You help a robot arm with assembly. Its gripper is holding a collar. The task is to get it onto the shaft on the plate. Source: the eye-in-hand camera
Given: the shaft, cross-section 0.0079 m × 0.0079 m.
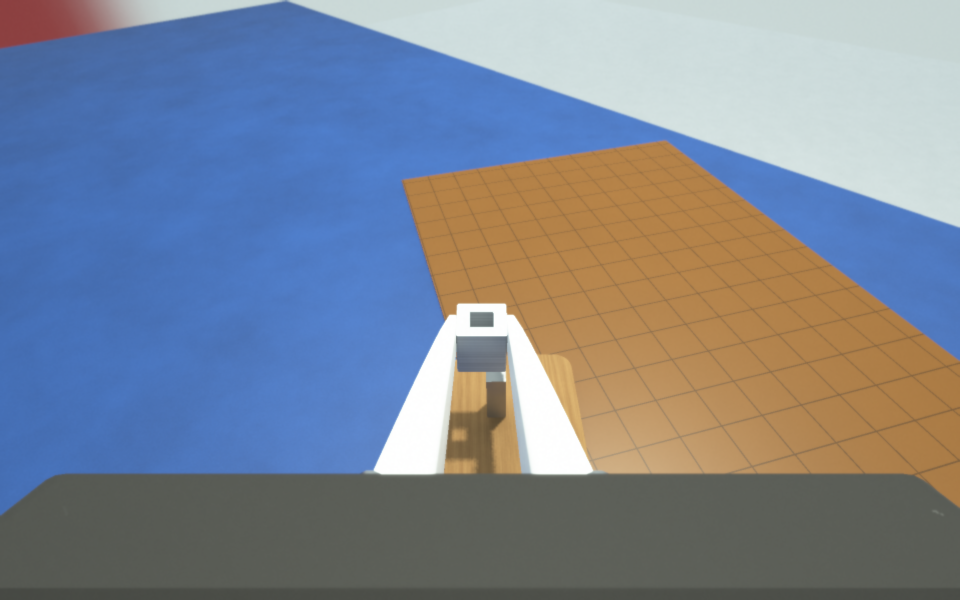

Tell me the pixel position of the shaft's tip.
[495, 374]
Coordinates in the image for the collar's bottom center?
[481, 355]
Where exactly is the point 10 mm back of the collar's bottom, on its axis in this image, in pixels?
[481, 336]
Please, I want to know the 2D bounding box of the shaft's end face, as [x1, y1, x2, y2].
[485, 366, 505, 381]
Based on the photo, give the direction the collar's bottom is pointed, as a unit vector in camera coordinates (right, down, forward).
[0.00, 0.79, 0.61]
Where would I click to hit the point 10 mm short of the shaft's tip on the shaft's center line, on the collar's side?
[495, 357]
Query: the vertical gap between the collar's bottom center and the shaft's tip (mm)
12
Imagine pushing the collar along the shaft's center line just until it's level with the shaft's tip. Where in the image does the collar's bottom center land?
[482, 375]
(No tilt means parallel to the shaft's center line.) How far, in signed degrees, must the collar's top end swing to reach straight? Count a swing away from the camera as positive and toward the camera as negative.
-3°
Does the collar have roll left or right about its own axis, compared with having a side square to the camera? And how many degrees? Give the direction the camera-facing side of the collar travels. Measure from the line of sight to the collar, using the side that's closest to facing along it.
0°
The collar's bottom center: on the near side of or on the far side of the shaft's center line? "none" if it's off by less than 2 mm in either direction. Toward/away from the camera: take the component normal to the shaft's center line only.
none
